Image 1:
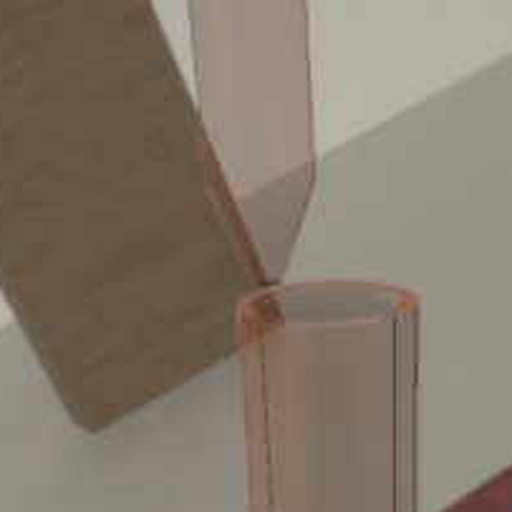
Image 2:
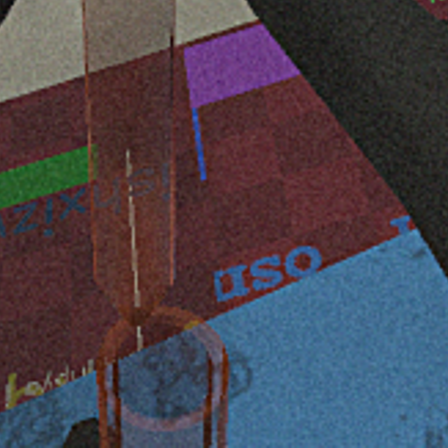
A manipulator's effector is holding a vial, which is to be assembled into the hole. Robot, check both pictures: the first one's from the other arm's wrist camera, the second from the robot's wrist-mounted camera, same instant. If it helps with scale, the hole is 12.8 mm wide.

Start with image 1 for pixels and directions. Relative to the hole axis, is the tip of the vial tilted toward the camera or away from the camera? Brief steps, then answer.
If it were straight, the vial would be seen about 77° from end-on
It's seen about 80° from end-on
Its rear end leans 80 - 77 = 3° away from the camera, so its tip points toward the camera
Answer: toward
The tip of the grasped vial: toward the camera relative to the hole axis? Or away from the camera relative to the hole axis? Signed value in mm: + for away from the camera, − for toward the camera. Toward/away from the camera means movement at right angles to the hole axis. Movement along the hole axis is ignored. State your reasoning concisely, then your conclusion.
Image 1: tip at (268,283), hole at (327,301)
Image 2: tip at (135,319), hole at (162,366)
Let g be the gap along the axis, d the offset away from image 1's camera, and s the offset to the right in image 1
s ≈ -5.5 mm
In image 1 it looks 1.8 mm out along the axis: 0.97 g + 0.24 d + 0.01 s = 1.8
In image 2 it looks 5.5 mm out along the axis: 0.53 g + 0.78 d - 0.33 s = 5.5
Solving: g = 0.9 mm, d = 4.1 mm
Answer: 4.1
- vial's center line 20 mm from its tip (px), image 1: (251,50)
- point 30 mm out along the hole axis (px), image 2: (161,211)
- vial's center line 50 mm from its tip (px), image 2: (128,21)
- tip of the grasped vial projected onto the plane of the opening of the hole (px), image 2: (135,323)
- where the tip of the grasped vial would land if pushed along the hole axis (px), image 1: (268,293)
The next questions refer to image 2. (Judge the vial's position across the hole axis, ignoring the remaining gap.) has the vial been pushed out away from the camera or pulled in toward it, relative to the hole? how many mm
pushed out away from the camera, 5.9 mm
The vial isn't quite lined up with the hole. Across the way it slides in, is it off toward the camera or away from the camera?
away
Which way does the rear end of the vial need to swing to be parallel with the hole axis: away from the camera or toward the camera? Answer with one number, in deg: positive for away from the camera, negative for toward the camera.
-3
